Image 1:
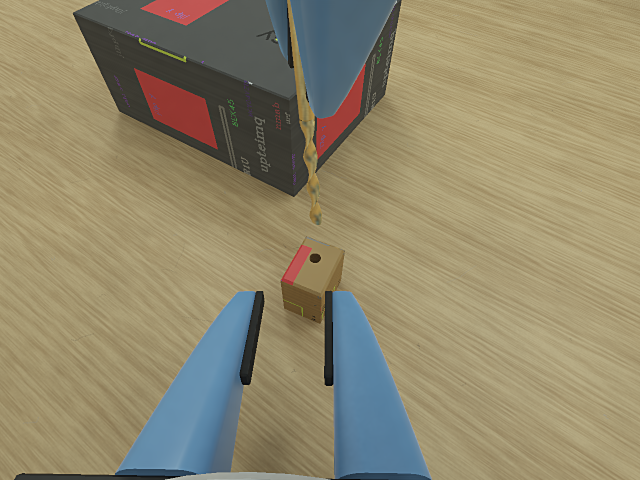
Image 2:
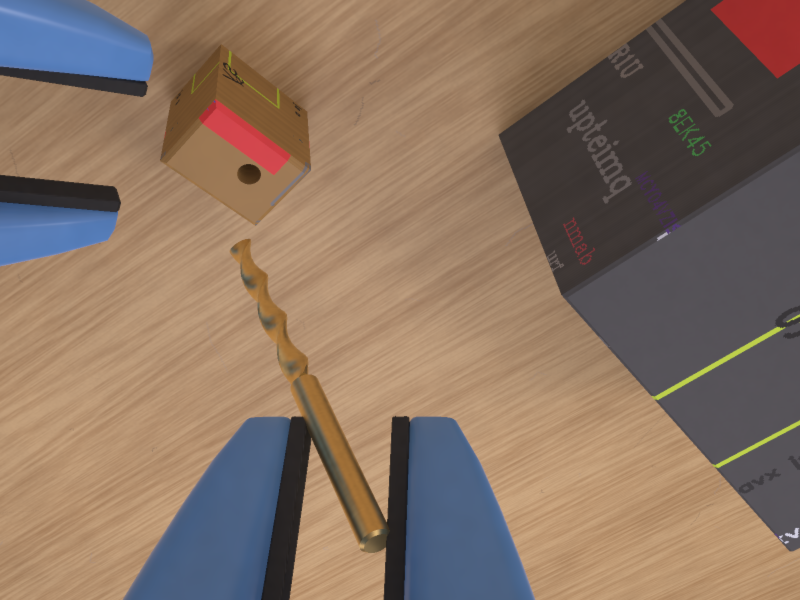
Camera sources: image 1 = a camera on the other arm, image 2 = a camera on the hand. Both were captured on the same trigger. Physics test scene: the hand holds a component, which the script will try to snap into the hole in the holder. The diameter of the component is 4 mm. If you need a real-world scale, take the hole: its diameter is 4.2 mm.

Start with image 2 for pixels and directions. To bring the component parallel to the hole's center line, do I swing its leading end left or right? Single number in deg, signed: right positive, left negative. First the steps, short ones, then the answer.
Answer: Leading end at (240, 246)
50 mm back along its center line: (345, 474)
If it were straight, that would be at (229, 493)
The difference has a component of 115.3 px right
At about 8.47 px/mm, that's 115.3 / 8.47 = 13.6 mm
Its rear end leans asin(13.6 / 50) = 16° that way, so its leading end points left
Final answer: +16

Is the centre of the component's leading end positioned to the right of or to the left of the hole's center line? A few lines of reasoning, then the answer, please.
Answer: Leading end at (240, 246), hole at (249, 174)
Gap along the axis ≈ 22.2 mm
Pushed straight in, it lands at (243, 173)
Its miss has a component of 5.5 px left
Scale that way ≈ 5.71 px/mm
Offset = 5.5 / 5.71 = 1.0 mm
Final answer: left

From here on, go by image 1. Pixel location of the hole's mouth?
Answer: (315, 258)

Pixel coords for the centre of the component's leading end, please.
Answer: (316, 222)

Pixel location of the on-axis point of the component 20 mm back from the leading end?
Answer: (311, 165)

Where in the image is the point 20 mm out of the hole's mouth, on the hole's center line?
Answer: (315, 224)

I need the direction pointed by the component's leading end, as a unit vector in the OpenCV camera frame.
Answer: [0.07, 0.77, 0.64]

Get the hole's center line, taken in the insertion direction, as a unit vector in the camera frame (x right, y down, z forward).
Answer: [-0.01, 0.57, 0.82]

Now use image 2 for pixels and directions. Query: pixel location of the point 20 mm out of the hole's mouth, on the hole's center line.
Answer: (246, 238)

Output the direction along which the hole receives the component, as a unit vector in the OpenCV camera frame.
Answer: [-0.11, -0.63, 0.77]

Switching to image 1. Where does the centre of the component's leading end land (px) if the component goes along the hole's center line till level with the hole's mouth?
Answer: (315, 260)

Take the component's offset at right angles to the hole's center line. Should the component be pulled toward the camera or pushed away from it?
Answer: pushed

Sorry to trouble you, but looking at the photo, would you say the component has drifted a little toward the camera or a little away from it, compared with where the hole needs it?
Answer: toward
